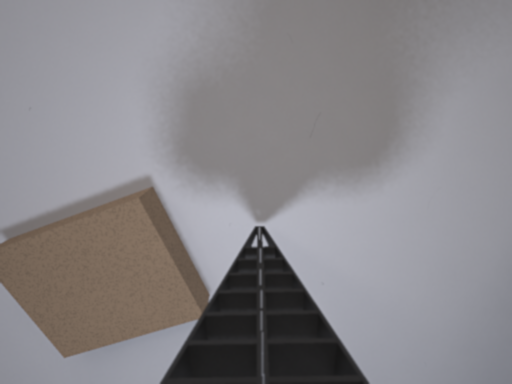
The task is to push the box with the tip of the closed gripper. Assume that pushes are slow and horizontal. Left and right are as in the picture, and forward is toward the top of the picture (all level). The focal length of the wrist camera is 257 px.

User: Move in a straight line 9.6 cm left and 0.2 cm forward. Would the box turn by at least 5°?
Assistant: Yes

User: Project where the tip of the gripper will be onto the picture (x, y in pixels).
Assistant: (124, 227)

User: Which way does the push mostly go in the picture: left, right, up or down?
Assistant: left

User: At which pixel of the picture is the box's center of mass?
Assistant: (105, 277)

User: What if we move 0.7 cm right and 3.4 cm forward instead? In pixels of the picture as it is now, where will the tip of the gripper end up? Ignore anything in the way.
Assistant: (270, 184)

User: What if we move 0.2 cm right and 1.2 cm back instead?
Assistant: (262, 245)

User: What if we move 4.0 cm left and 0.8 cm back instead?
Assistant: (204, 239)
